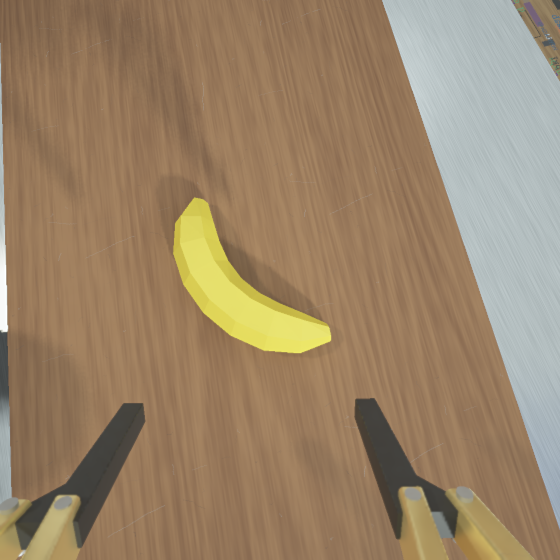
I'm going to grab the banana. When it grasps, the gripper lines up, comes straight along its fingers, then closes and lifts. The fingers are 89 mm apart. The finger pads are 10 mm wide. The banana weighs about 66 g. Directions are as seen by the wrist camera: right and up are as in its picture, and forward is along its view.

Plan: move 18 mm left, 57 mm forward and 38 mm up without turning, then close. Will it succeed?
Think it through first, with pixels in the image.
Open fingertips: [147, 312] and [304, 309]
Their height above the table: 32 mm
Way in: clear.
Between the pads: nothing. They close 3 mm short of it.
Answer: No.

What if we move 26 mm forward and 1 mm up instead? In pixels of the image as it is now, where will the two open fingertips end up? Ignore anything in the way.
[163, 392] and [344, 388]

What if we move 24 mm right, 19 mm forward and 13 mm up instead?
[209, 370] and [397, 367]
